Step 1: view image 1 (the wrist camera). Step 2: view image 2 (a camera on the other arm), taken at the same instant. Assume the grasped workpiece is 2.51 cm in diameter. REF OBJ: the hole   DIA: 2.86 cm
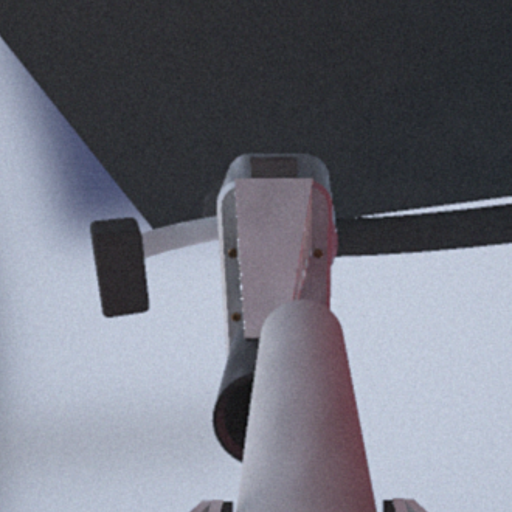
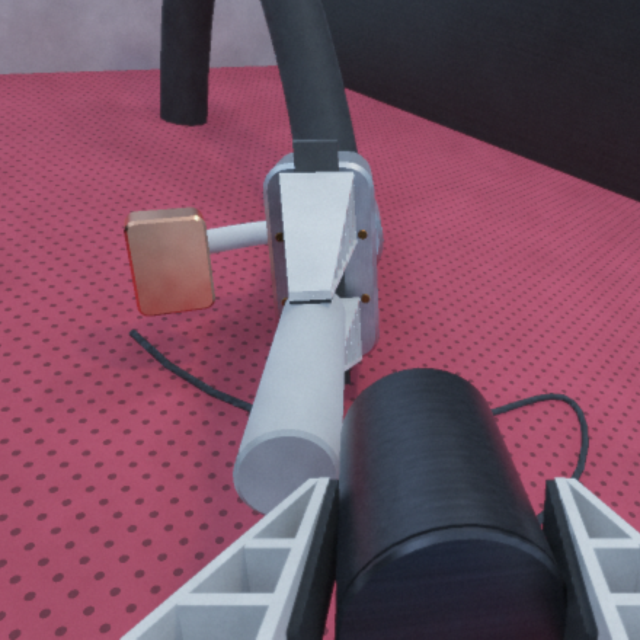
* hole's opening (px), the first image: (267, 420)
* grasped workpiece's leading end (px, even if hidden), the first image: (302, 337)
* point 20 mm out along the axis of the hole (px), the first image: (263, 455)
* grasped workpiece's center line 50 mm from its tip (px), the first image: (304, 420)
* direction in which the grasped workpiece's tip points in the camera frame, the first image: [-0.05, -0.29, 0.95]
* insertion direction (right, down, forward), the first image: [-0.04, -0.29, 0.96]
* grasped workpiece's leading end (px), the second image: (287, 477)
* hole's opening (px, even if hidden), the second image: (418, 437)
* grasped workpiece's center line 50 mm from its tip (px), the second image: (303, 381)
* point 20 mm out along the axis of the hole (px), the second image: (410, 395)
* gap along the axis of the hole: 4.8 mm
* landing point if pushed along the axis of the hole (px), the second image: (285, 490)
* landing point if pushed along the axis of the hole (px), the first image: (302, 331)
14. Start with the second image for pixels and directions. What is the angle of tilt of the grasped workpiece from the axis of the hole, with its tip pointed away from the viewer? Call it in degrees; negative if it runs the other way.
-1
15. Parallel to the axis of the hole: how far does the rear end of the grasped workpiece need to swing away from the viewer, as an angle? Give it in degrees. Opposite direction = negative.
-1
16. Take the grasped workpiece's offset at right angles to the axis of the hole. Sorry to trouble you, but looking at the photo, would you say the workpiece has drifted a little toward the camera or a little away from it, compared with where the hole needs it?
away
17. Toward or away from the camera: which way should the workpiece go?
Toward the camera
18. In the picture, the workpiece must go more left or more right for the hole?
More right
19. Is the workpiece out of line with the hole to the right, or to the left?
left
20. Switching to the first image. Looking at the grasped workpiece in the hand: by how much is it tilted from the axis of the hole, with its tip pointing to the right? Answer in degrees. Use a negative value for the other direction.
-1
